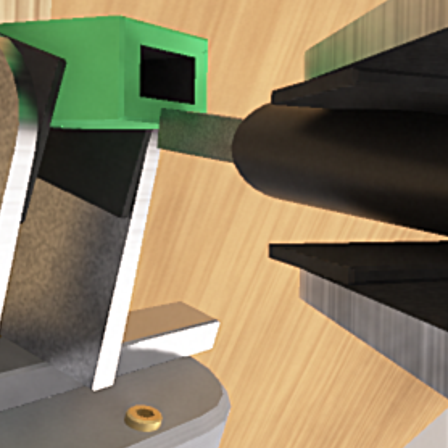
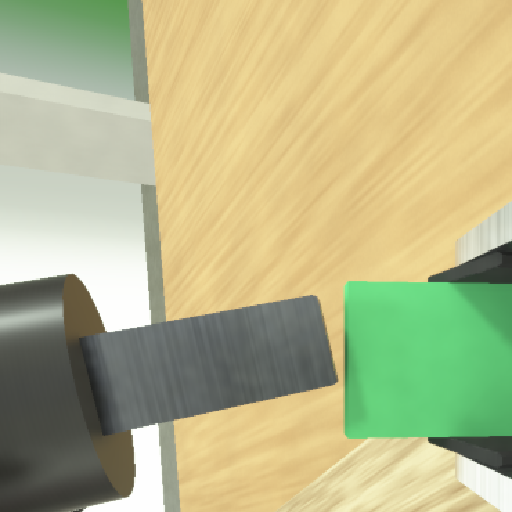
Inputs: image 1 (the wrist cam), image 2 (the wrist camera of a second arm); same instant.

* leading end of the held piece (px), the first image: (187, 130)
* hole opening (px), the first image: (168, 76)
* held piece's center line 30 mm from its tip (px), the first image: (396, 166)
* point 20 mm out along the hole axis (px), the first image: (325, 71)
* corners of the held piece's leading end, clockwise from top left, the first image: (160, 108), (215, 115), (211, 151), (156, 147)
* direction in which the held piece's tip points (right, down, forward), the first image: [-0.82, -0.16, 0.56]
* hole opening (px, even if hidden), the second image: (351, 359)
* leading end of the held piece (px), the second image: (328, 340)
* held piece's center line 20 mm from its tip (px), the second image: (78, 391)
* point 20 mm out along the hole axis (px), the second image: (133, 359)
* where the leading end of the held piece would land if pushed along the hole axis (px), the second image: (342, 340)
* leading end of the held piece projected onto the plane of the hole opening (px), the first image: (178, 130)

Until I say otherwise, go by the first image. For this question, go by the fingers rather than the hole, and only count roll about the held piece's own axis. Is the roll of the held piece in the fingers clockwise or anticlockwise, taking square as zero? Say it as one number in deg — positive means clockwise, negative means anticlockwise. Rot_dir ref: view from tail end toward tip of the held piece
0.8

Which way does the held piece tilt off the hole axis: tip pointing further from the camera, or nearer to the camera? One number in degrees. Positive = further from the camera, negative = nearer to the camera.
13.2

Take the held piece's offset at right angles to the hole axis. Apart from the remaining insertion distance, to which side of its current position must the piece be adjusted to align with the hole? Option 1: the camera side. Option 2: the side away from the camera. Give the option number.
1

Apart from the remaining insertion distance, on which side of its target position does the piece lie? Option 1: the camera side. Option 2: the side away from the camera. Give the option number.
2

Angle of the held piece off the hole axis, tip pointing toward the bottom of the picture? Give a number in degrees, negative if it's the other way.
-5.7

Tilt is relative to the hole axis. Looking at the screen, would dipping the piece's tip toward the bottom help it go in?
Yes

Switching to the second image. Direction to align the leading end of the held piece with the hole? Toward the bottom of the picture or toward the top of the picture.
down

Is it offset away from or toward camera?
Toward

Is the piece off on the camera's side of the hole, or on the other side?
the camera's side
